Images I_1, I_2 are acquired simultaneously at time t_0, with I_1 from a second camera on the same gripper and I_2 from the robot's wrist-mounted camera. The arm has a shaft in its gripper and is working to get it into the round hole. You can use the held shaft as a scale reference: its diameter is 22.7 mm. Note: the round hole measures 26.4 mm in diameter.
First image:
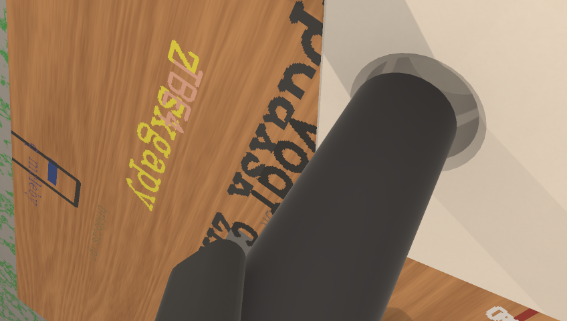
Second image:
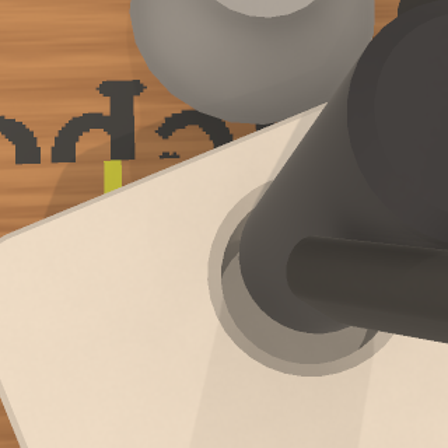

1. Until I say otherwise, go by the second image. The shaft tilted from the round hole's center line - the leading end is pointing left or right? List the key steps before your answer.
Leading end at [314, 256]
50 mm back along its center line: [395, 186]
If it were straight, that would be at [361, 165]
The difference has a component of 35.1 px right
At about 9.06 px/mm, that's 35.1 / 9.06 = 3.9 mm
Its tail end leans asin(3.9 / 50) = 4° that way, so its leading end points left
Answer: Left

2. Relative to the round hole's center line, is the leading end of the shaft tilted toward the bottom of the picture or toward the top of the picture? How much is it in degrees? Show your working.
Leading end at [314, 256]
50 mm back along its center line: [395, 186]
If it were straight, that would be at [361, 165]
The difference has a component of 18.5 px toward the bottom of the picture
At about 8.83 px/mm, that's 18.5 / 8.83 = 2.1 mm
Its tail end leans asin(2.1 / 50) = 2° that way, so its leading end points toward the top of the picture
Answer: Up, 2 degrees

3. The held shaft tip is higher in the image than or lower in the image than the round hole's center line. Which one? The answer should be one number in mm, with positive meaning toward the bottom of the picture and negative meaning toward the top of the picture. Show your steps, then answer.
Leading end at [314, 256], round hole at [311, 272]
Gap along the axis ≈ 2.1 mm
Pushed straight in, it lands at [313, 259]
Its miss has a component of 12.6 px toward the top of the picture
Scale that way ≈ 6.69 px/mm
Offset = 12.6 / 6.69 = 1.9 mm
Answer: -1.9
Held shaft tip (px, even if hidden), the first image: [404, 115]
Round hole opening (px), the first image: [414, 116]
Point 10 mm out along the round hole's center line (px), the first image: [397, 142]
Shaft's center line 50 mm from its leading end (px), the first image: [313, 286]
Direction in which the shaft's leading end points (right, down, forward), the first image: [0.42, -0.58, 0.70]
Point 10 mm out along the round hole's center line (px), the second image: [318, 258]
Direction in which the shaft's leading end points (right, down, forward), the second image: [-0.26, 0.26, 0.93]
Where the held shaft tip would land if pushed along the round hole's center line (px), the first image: [408, 110]

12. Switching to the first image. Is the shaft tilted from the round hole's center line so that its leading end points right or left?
Left

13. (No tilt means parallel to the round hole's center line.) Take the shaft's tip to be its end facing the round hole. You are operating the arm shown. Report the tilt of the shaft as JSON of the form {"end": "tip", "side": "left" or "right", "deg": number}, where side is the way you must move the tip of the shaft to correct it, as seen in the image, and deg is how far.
{"end": "tip", "side": "right", "deg": 3}
